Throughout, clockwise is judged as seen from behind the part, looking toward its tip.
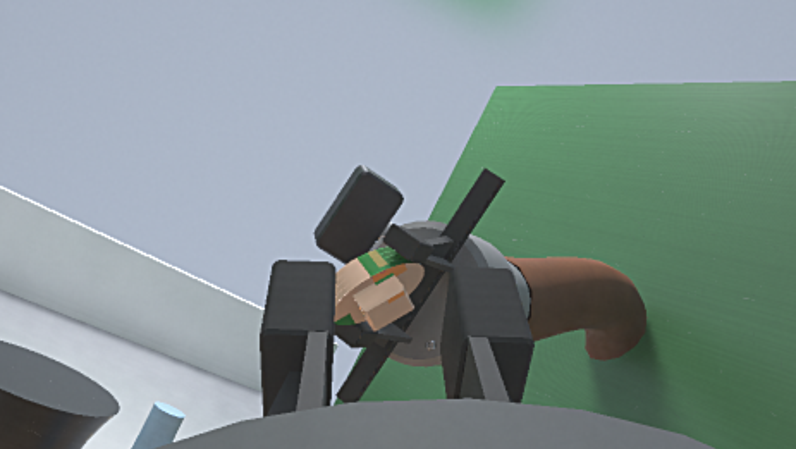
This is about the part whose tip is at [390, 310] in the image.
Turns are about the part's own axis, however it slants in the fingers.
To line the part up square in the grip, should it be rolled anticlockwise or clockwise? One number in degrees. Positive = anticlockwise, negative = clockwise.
-30.4

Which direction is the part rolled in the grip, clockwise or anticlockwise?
Anticlockwise
